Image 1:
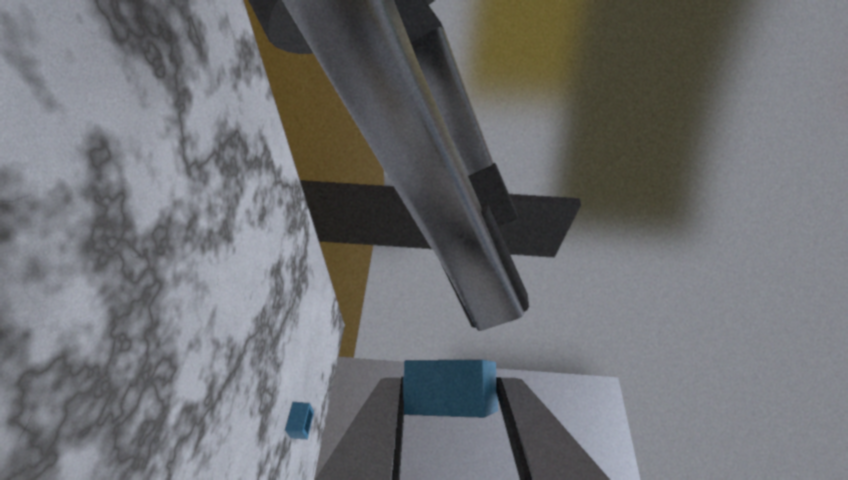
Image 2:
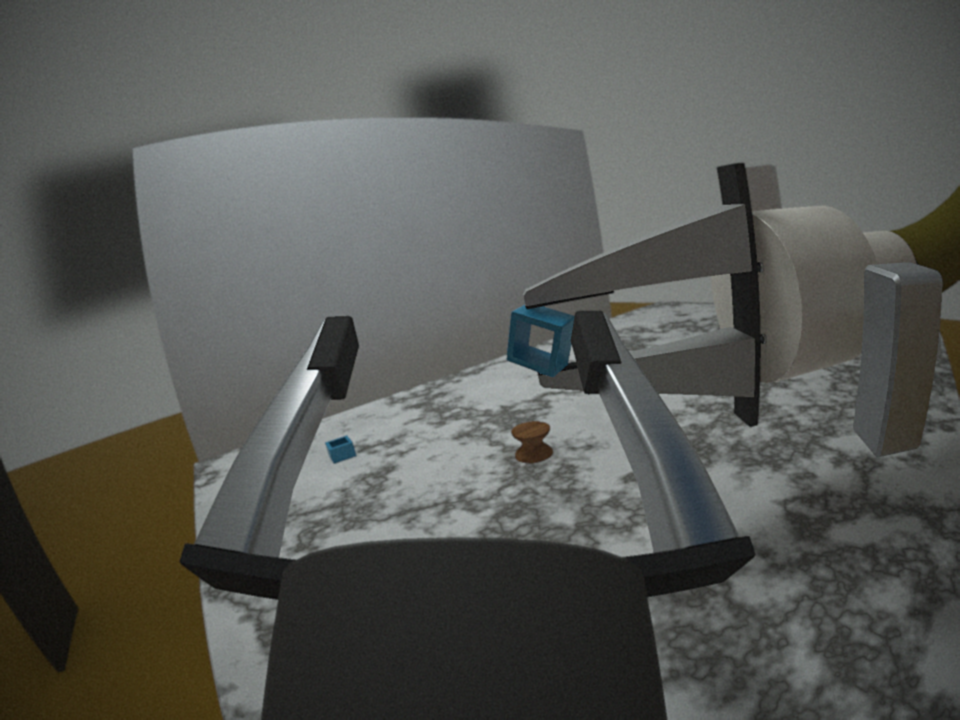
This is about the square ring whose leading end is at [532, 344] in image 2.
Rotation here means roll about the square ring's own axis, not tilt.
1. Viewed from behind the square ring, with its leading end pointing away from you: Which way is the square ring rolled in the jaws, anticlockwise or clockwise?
Anticlockwise

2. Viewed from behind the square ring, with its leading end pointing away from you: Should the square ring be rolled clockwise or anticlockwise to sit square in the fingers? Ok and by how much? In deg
19° clockwise

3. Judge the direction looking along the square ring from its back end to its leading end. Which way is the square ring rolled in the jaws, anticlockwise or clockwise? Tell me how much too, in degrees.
19° anticlockwise

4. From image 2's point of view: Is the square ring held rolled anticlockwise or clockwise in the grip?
Clockwise
